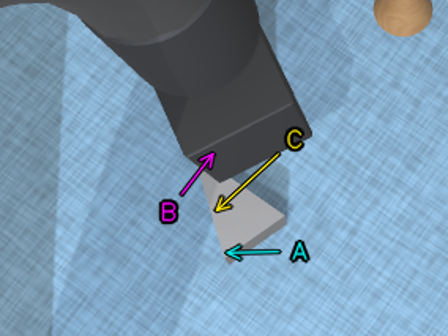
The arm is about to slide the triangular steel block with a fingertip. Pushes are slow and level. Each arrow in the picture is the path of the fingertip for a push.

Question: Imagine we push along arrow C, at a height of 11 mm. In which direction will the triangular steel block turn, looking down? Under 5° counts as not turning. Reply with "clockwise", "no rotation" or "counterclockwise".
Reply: counterclockwise
